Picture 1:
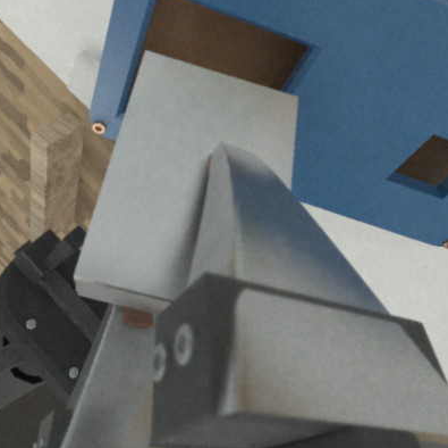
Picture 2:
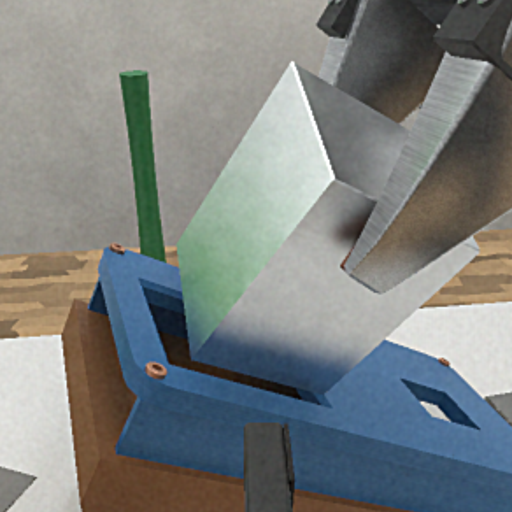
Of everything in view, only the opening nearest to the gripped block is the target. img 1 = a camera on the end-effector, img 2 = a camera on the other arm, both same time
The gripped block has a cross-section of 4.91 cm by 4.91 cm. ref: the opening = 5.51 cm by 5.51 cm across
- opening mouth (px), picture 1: [207, 86]
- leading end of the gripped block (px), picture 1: [202, 111]
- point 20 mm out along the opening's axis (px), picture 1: [202, 121]
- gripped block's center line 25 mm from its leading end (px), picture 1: [189, 174]
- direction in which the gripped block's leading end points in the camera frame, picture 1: [0.21, -0.86, 0.46]
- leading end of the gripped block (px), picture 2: [248, 320]
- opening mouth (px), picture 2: [231, 340]
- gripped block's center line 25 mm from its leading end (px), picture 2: [292, 267]
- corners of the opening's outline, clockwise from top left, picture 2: [143, 281], [274, 324], [326, 404], [173, 362]
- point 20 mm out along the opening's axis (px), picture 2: [257, 288]
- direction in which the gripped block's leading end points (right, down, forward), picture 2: [-0.51, 0.52, 0.68]
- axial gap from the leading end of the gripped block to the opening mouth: 10.2 mm
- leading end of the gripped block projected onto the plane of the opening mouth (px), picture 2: [235, 346]
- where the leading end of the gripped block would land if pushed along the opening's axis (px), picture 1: [205, 95]
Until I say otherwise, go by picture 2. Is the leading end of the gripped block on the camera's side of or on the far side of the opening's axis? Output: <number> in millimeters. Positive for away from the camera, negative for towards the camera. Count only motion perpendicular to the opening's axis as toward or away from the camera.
-3.2
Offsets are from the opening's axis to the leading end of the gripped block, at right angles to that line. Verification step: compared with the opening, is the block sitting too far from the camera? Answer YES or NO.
NO
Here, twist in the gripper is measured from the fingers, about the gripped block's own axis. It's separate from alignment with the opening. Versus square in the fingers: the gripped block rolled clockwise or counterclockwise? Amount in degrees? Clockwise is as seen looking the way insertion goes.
11.0° counterclockwise
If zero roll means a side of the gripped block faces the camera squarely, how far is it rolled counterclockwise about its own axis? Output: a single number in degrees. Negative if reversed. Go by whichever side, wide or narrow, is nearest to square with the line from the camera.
+36.0
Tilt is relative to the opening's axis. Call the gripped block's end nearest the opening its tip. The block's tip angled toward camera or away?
away
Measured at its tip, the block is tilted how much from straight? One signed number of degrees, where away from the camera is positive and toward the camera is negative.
+17.1°
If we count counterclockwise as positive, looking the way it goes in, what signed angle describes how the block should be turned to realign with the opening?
-2.6°
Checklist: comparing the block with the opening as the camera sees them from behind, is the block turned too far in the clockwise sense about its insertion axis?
No
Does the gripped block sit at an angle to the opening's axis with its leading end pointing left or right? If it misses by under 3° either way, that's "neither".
left
